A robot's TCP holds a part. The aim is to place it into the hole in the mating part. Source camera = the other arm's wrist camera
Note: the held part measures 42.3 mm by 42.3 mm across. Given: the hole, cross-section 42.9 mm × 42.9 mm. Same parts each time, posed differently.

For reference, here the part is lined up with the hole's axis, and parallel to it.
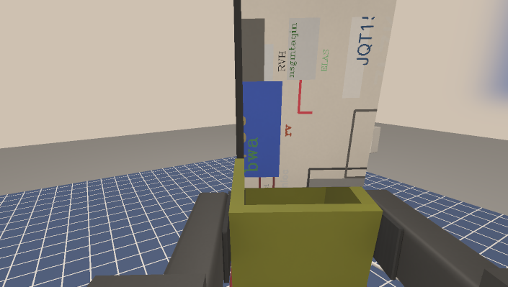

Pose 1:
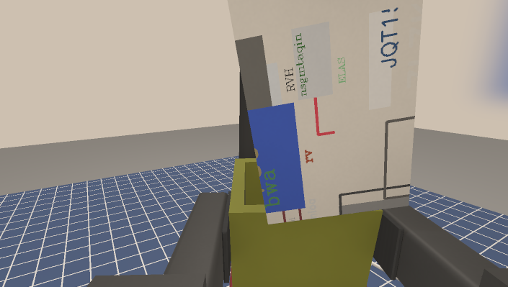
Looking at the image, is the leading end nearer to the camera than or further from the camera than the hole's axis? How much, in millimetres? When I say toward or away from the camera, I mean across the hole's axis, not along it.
13.4 mm nearer

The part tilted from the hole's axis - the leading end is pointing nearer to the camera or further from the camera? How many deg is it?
2.5 deg further
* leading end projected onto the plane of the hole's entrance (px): (320, 196)

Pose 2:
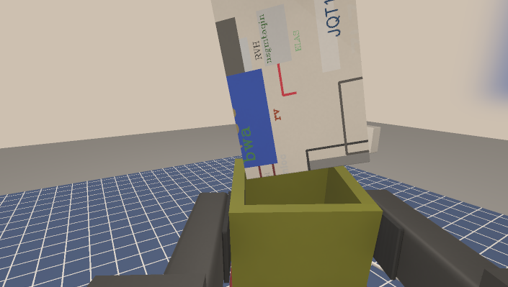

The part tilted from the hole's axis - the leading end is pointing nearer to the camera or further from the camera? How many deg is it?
7.9 deg nearer
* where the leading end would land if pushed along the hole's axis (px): (301, 179)

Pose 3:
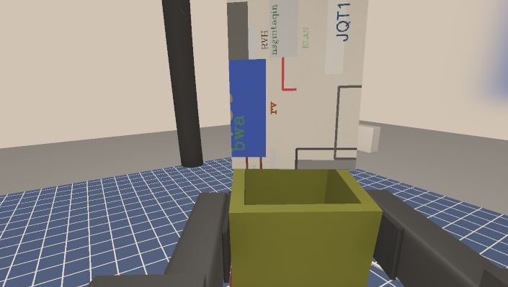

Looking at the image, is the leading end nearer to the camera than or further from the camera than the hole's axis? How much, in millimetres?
0.4 mm nearer

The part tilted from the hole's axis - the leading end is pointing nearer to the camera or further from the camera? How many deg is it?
9.9 deg nearer
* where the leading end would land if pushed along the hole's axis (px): (288, 179)

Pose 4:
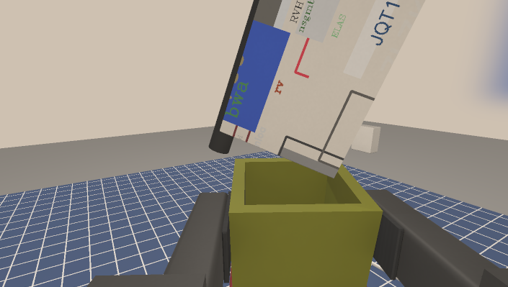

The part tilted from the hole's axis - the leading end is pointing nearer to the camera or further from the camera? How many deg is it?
3.4 deg nearer
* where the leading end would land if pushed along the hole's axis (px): (281, 179)

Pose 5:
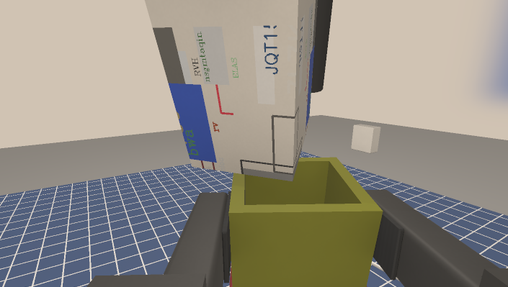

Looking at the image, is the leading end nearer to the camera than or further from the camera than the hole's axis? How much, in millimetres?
8.2 mm further

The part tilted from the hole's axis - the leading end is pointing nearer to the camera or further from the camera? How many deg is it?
17.2 deg further
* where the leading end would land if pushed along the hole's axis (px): (254, 170)

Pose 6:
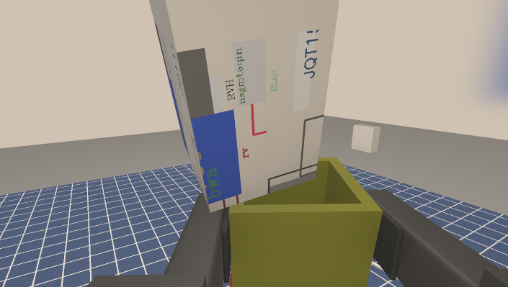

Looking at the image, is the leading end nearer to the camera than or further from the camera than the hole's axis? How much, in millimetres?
2.3 mm nearer

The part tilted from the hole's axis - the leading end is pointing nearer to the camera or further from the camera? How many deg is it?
15.5 deg further
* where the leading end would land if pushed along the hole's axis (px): (245, 180)

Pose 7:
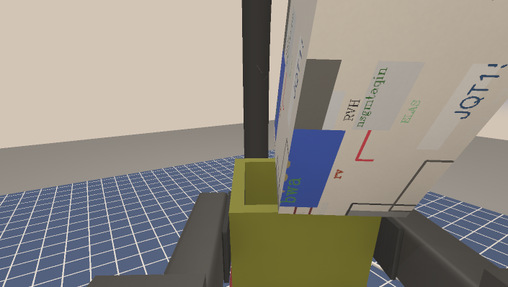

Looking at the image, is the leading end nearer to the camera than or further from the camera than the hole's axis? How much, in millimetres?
8.4 mm nearer

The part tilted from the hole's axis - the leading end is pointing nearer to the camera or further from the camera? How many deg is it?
24.2 deg further
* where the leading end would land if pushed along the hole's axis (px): (327, 191)
